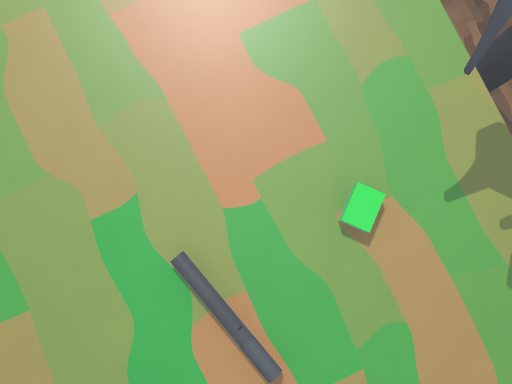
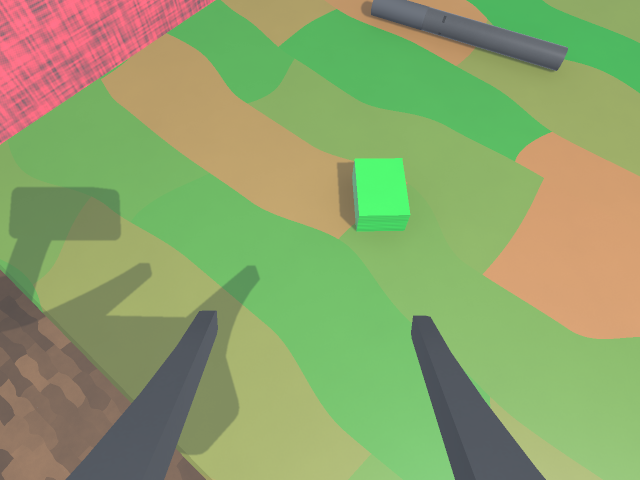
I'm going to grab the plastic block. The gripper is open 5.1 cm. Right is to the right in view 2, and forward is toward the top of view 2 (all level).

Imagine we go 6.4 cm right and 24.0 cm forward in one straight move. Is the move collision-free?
Yes
